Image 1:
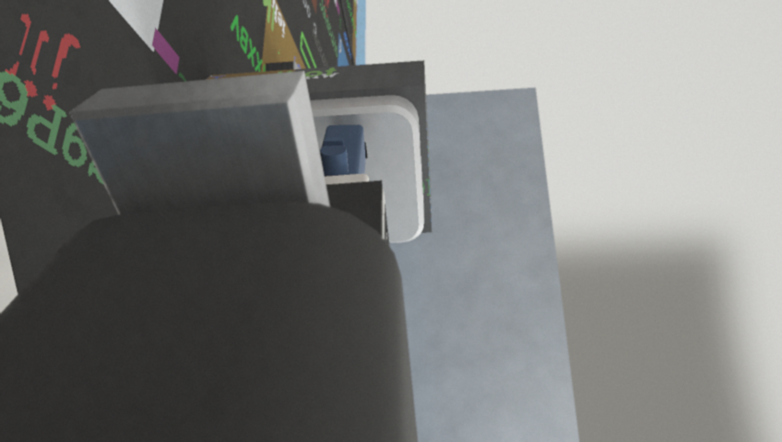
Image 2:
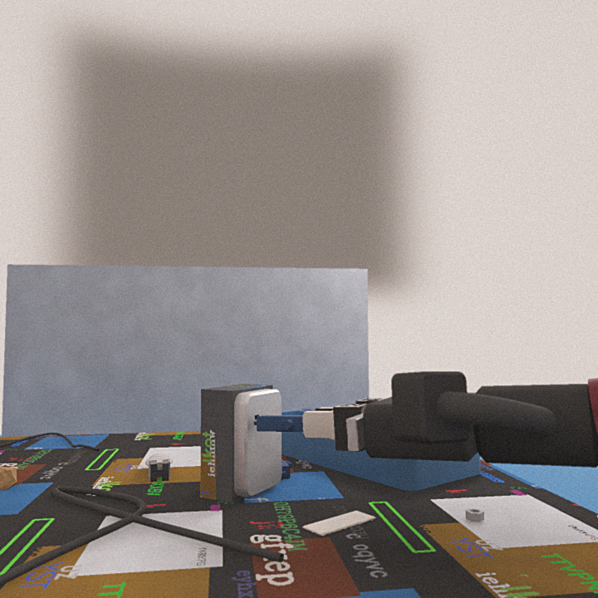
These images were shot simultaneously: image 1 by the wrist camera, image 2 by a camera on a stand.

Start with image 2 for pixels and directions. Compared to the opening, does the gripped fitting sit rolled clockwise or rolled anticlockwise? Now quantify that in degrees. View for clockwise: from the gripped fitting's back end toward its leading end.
Clockwise, 4°
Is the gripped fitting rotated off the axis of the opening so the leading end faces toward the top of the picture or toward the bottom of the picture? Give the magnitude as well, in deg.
Down, 4°
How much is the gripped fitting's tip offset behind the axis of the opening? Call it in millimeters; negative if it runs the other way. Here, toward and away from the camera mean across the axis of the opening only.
-4
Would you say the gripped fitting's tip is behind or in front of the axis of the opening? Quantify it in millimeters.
In front, 4 mm
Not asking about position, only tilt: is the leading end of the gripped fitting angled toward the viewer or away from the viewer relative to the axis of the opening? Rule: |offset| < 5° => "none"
none
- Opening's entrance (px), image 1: (361, 150)
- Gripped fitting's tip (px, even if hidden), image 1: (347, 138)
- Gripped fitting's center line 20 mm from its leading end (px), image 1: (341, 172)
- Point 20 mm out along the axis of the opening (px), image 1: (353, 182)
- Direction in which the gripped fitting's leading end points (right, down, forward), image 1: [0.00, -0.57, 0.82]
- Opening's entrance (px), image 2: (256, 417)
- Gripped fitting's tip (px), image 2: (255, 423)
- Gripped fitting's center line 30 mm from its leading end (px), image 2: (293, 423)
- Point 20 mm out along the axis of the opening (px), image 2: (280, 419)
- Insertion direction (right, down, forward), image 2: [-0.87, 0.04, 0.50]
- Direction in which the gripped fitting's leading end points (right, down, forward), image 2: [-0.88, 0.10, 0.46]
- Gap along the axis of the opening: 2 mm
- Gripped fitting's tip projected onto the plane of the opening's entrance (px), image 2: (252, 422)
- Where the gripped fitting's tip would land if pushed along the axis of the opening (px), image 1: (348, 135)
